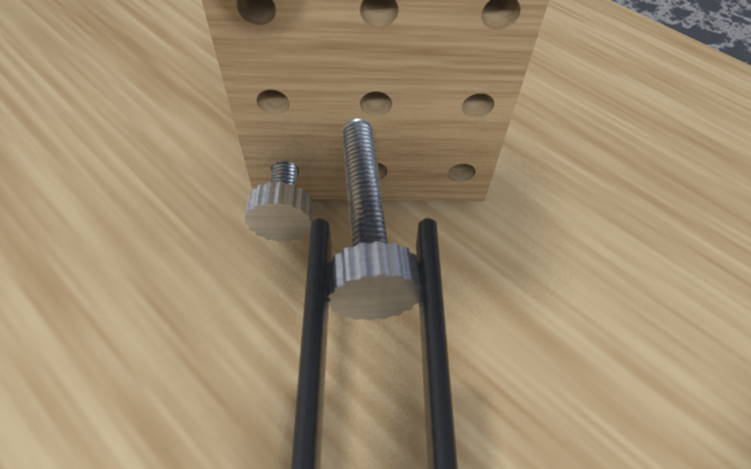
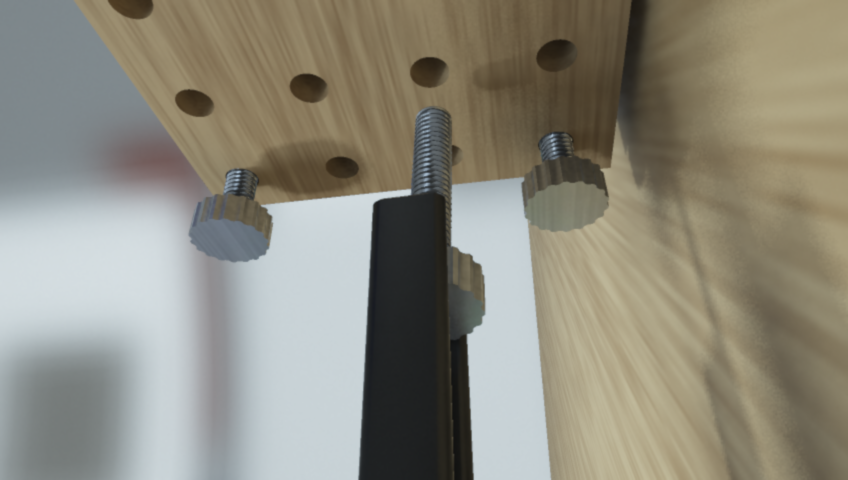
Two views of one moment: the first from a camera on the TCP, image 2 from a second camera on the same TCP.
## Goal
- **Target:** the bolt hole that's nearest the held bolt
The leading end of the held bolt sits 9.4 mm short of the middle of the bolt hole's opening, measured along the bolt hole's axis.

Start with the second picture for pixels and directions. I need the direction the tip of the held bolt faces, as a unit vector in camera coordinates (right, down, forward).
[0.03, -0.78, 0.63]

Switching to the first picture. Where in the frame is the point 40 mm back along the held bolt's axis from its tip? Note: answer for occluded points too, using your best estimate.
(371, 262)

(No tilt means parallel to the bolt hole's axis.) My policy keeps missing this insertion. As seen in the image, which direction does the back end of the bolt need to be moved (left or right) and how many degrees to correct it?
Left, 5 degrees

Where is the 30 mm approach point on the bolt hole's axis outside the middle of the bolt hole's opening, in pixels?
(376, 193)

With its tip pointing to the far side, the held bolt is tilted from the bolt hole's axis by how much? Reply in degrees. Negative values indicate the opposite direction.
1

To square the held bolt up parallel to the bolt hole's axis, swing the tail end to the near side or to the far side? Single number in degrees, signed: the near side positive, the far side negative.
-1

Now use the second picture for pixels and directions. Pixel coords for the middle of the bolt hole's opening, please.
(429, 72)

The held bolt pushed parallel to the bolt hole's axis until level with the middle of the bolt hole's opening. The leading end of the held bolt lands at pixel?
(433, 89)

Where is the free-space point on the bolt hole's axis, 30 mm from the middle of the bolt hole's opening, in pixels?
(431, 180)

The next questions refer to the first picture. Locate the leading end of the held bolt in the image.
(357, 129)

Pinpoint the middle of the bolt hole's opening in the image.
(376, 104)

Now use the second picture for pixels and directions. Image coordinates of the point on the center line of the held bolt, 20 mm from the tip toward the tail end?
(431, 187)

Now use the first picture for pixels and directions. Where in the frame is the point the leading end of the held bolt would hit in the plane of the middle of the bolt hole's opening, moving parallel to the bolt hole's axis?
(358, 104)

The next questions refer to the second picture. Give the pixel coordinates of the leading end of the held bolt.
(433, 119)

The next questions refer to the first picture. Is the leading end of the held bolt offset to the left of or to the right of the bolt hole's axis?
left

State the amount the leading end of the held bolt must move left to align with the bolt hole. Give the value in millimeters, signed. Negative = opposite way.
-4.7

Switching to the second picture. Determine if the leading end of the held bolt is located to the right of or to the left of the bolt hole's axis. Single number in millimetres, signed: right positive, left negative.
0.7
